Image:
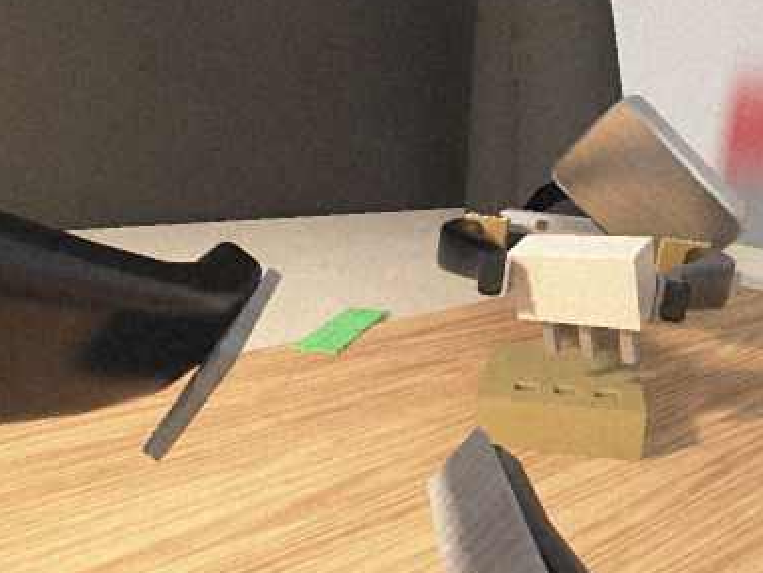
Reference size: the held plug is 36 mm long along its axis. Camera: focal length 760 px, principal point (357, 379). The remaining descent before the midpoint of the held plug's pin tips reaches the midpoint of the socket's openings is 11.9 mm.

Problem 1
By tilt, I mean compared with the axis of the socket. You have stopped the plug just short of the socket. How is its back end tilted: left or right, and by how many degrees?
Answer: Left, 11°
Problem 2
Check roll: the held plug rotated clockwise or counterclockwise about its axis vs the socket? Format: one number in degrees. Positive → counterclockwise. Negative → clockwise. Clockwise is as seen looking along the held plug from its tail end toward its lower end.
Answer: -24
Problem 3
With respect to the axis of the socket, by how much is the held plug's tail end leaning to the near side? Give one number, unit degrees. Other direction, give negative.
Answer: 14
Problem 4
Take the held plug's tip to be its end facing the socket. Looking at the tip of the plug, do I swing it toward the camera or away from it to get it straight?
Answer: Toward
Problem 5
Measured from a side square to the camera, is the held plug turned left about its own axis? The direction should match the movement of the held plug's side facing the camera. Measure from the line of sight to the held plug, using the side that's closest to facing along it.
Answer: yes
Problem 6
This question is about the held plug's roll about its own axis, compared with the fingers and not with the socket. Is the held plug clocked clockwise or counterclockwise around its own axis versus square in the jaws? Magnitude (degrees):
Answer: clockwise, 21 deg
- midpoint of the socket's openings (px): (566, 390)
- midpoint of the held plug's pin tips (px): (590, 355)
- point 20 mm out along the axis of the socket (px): (572, 327)
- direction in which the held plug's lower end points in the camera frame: [0.26, 0.83, 0.49]
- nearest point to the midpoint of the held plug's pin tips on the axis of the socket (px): (570, 353)
